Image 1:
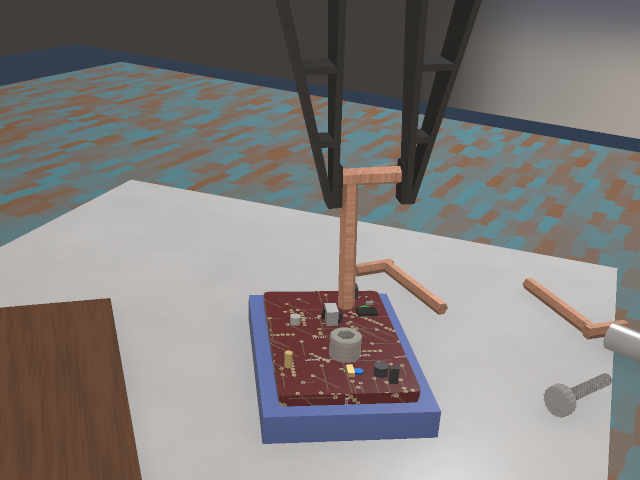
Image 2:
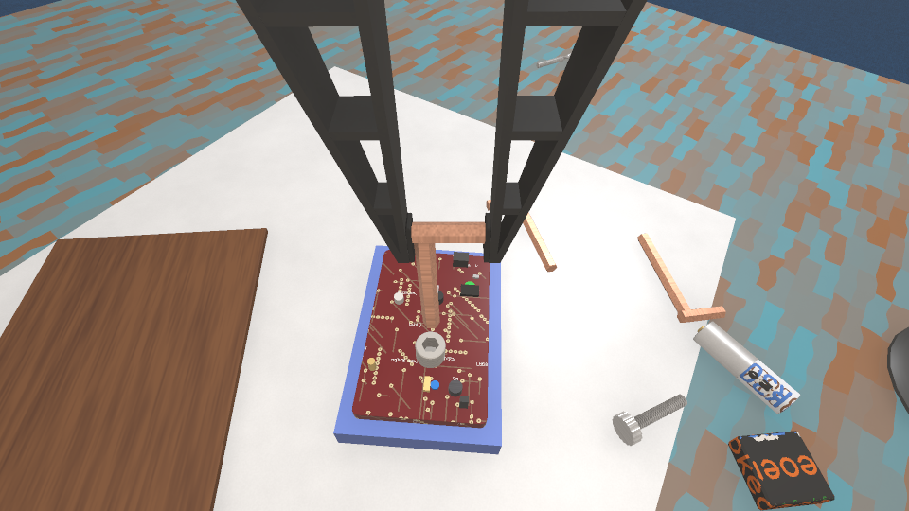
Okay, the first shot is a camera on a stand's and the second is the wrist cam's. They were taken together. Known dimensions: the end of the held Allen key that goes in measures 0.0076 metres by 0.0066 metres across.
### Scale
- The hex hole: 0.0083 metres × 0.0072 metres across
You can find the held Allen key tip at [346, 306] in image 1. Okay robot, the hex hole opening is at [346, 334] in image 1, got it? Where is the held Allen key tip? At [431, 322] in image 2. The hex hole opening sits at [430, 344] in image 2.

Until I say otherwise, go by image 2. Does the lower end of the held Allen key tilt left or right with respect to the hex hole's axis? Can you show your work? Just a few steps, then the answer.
Lower end at [431, 322]
50 mm back along its center line: [425, 252]
If it were straight, that would be at [431, 252]
The difference has a component of 6.2 px left
At about 2.73 px/mm, that's 6.2 / 2.73 = 2.3 mm
Its rear end leans asin(2.3 / 50) = 3° that way, so its lower end points right
Final answer: Right

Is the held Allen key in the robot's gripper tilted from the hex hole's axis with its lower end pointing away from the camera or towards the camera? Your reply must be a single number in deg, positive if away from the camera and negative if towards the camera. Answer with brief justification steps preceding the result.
If it were straight, the held Allen key would be seen about 31° from end-on
It's seen about 31° from end-on
Its rear end leans 31 - 31 = 0°
Final answer: 0

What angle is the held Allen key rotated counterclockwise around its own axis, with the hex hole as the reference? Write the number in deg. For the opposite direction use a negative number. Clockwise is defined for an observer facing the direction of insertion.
3

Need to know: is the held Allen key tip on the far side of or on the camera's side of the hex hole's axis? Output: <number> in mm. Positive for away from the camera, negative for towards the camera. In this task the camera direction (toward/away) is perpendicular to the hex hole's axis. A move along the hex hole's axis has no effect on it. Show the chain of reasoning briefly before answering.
Image 2: lower end at [431, 322], hex hole at [430, 344]
Image 1: lower end at [346, 306], hex hole at [346, 334]
Let g be the gap along the axis, d the offset away from image 2's camera, and s the offset to the right in image 2
s ≈ 0.6 mm
In image 2 it looks 9.8 mm out along the axis: 0.47 g + 0.88 d = 9.8
In image 1 it looks 12.4 mm out along the axis: 0.87 g + 0.47 d + 0.14 s = 12.4
Solving: g = 11.4 mm, d = 5.0 mm
Final answer: 5.0

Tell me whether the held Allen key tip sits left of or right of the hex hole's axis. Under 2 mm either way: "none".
none
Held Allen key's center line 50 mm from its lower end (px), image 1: [349, 201]
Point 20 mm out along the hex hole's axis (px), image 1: [349, 294]
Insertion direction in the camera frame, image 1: [-0.06, 0.92, 0.39]
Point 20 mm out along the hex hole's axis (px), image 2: [430, 322]
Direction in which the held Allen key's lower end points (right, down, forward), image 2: [0.01, 0.63, 0.78]
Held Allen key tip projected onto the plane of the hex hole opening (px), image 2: [431, 335]
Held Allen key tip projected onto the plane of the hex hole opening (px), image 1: [344, 329]
